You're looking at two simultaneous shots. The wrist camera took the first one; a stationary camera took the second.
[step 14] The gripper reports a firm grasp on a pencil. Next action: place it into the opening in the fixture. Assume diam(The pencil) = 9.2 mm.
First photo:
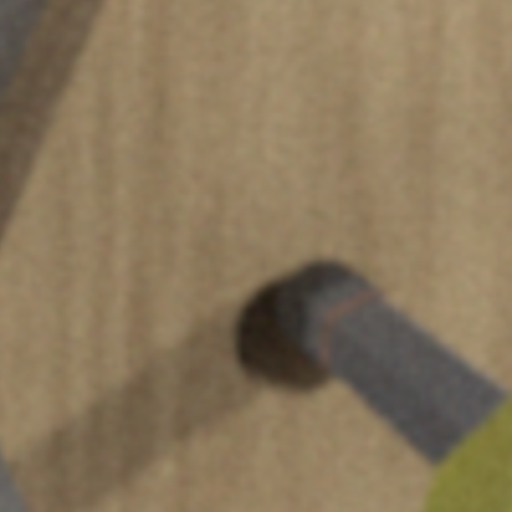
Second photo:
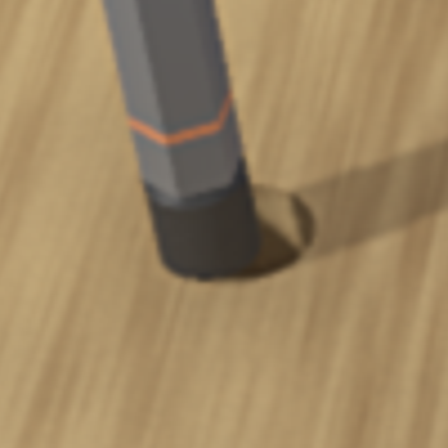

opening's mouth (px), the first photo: [294, 336]
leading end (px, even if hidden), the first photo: [319, 301]
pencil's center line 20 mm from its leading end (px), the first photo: [379, 351]
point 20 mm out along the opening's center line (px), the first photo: [338, 383]
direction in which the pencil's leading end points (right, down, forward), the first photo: [-0.37, -0.12, 0.92]
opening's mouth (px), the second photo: [246, 231]
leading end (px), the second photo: [211, 253]
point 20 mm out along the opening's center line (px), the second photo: [223, 58]
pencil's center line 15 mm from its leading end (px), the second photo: [183, 121]
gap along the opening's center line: 0.04 cm
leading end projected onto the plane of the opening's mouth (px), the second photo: [212, 257]
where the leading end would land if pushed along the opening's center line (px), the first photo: [318, 300]
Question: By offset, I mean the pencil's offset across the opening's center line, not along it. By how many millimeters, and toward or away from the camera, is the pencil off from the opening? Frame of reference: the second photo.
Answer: 2.6 mm toward the camera.
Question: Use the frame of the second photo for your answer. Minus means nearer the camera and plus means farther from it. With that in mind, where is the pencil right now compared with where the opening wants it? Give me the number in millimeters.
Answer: -2.6 mm
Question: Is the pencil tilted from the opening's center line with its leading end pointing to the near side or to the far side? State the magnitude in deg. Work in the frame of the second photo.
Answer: near side, 2°
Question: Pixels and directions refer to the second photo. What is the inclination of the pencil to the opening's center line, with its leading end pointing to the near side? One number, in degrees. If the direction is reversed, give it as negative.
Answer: 2
